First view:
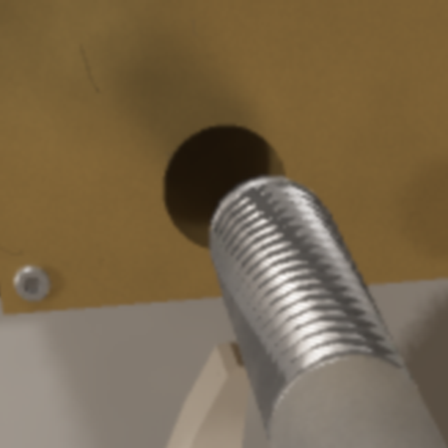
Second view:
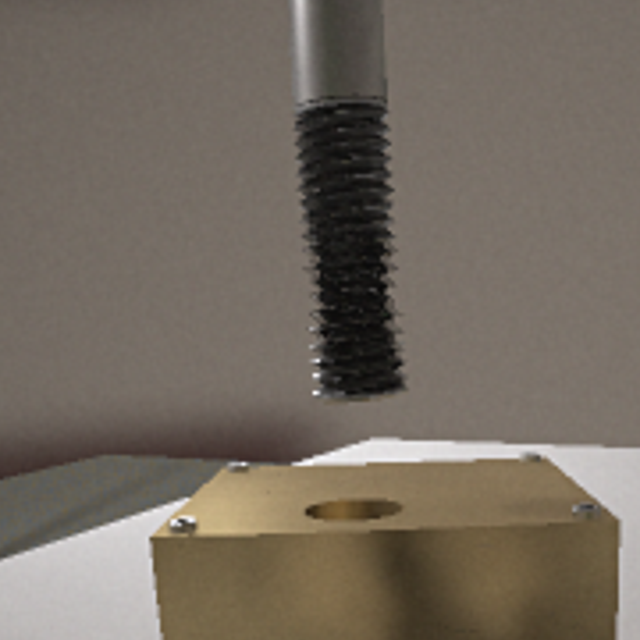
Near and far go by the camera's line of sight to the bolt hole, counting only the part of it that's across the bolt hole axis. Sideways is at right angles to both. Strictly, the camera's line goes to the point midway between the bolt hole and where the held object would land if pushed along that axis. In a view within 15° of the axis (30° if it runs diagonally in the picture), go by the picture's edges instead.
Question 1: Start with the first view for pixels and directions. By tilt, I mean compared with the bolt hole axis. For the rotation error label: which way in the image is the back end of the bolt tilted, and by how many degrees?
Left, 4.0°
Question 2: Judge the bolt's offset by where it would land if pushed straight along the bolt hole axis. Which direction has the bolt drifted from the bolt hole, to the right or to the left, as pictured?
It has drifted to the right.
